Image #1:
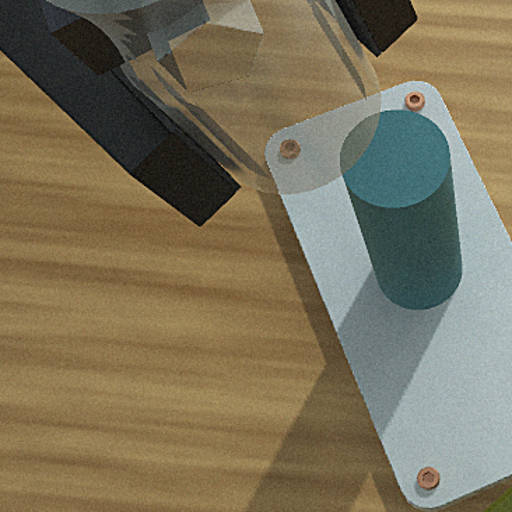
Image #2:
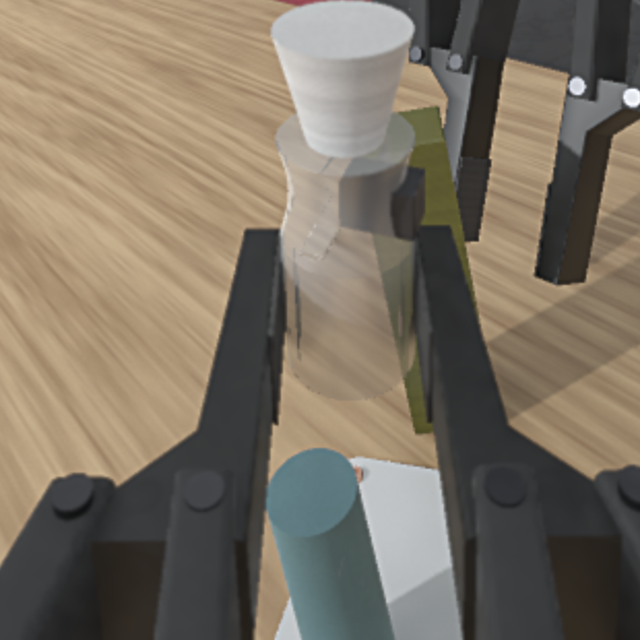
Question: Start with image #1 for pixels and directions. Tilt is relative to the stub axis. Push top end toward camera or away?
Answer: away
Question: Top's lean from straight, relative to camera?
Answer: 3° toward the camera.
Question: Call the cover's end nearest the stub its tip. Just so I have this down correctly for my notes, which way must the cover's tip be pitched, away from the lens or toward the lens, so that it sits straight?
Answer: Toward
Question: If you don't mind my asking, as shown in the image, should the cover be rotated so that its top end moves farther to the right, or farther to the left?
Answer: Its top end should move 10° farther to the right.
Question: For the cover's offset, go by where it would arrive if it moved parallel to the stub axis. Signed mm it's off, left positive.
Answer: 11 mm
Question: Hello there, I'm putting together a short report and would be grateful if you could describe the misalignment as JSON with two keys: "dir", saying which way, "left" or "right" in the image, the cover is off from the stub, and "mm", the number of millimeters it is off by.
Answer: {"dir": "left", "mm": 11}
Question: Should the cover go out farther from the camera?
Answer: Yes
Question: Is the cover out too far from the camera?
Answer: No
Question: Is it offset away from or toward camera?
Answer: Toward
